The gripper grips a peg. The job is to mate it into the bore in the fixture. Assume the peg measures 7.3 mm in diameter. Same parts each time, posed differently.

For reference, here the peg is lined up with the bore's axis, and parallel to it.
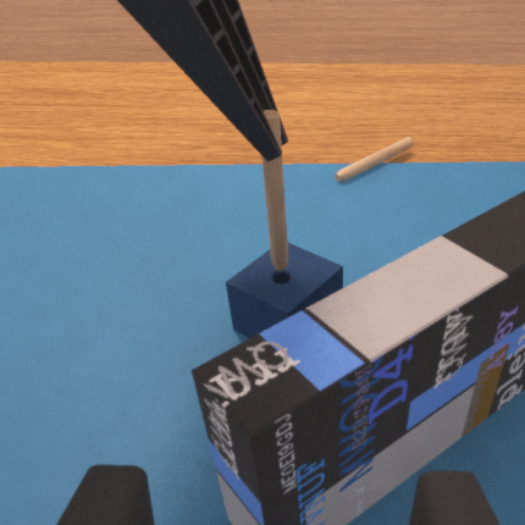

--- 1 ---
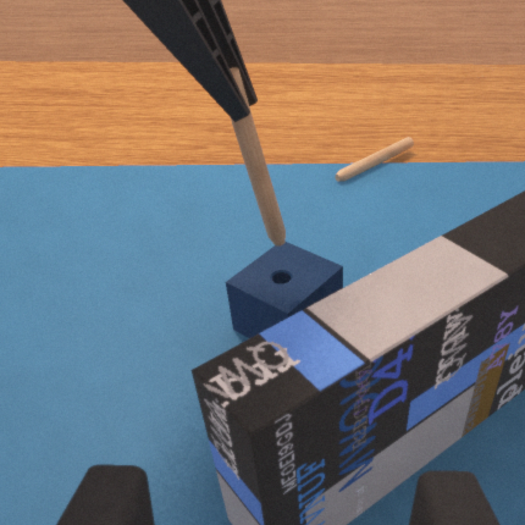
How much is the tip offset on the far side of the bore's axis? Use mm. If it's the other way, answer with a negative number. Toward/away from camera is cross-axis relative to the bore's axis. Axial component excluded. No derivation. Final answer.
-6.0

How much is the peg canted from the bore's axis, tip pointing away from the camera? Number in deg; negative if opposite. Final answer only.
-3.9
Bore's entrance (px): x=281, y=276
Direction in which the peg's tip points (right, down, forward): [0.23, 0.73, 0.64]

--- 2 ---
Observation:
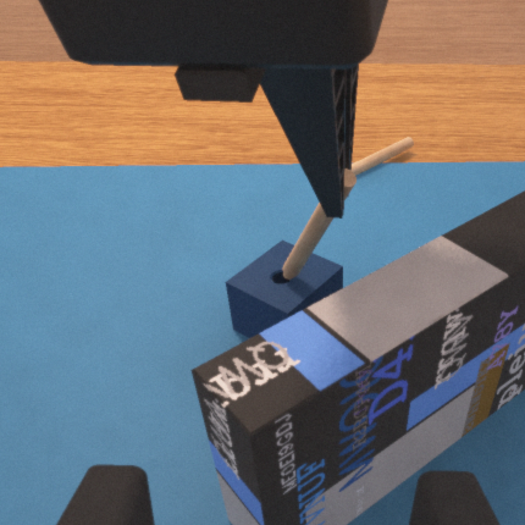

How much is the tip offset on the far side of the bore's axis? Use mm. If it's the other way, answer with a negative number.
-0.9

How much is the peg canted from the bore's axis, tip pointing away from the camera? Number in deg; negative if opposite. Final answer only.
23.0
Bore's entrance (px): x=281, y=276
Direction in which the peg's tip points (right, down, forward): [-0.31, 0.39, 0.87]

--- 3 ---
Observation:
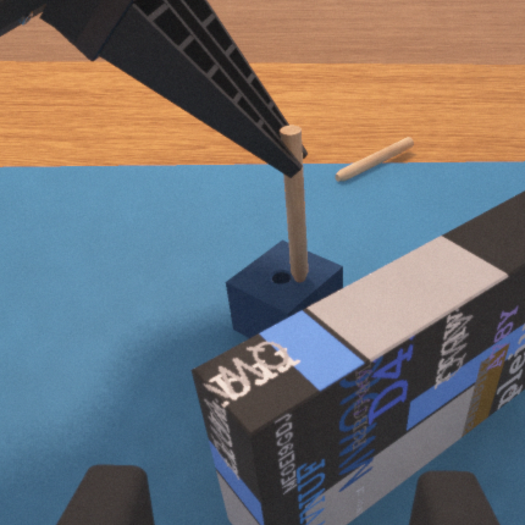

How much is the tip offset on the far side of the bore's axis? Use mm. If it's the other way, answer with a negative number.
-2.6

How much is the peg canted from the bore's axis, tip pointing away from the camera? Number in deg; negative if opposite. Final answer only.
0.1
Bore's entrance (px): x=281, y=276
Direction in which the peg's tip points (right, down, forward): [0.05, 0.71, 0.70]
